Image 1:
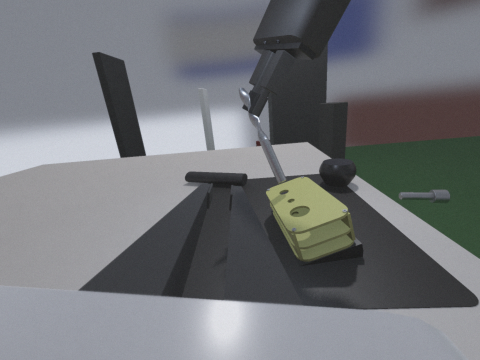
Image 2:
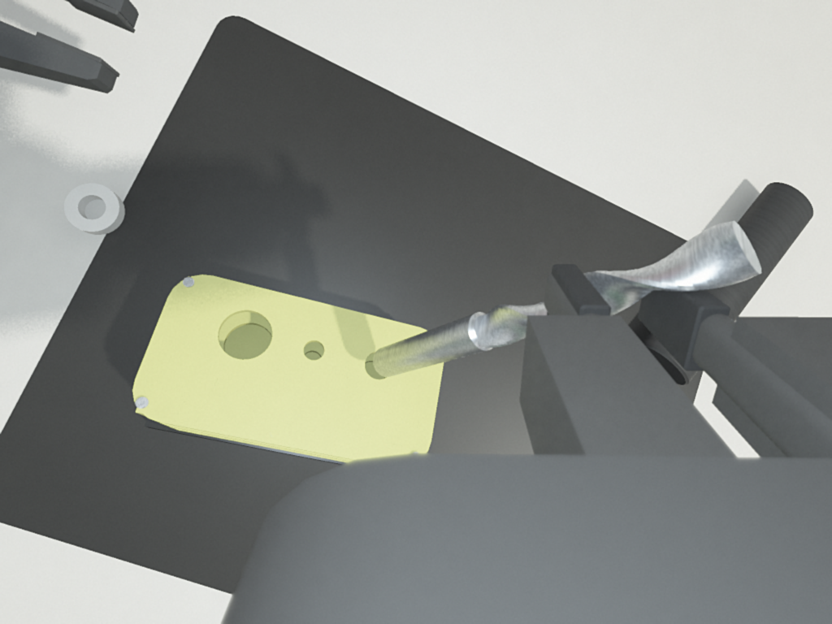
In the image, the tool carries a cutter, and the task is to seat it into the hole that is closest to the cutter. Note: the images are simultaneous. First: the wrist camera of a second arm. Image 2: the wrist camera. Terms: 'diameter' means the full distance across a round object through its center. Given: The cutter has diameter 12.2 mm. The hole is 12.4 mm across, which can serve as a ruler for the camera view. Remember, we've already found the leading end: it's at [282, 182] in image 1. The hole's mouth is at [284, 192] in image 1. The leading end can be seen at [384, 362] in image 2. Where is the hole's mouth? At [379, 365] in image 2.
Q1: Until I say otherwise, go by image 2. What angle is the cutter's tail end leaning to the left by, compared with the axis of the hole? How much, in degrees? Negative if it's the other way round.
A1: -21.4

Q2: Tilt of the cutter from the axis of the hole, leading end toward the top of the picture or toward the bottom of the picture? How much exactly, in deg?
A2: Up, 0.9°

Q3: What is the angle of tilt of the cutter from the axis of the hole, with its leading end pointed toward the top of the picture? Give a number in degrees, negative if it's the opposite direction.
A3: 0.9

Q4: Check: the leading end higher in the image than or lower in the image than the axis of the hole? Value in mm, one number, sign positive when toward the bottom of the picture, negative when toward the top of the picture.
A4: 1.8

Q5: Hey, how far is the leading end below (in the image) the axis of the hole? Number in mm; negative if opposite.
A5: 1.8
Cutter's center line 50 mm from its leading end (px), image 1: [266, 146]
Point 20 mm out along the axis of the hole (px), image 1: [279, 178]
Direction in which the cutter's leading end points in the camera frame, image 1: [0.39, 0.92, -0.04]
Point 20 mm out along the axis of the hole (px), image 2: [387, 354]
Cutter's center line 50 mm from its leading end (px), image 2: [466, 336]
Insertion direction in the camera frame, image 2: [-0.25, 0.32, 0.91]
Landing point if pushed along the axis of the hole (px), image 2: [378, 369]
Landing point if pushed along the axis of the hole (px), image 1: [285, 191]
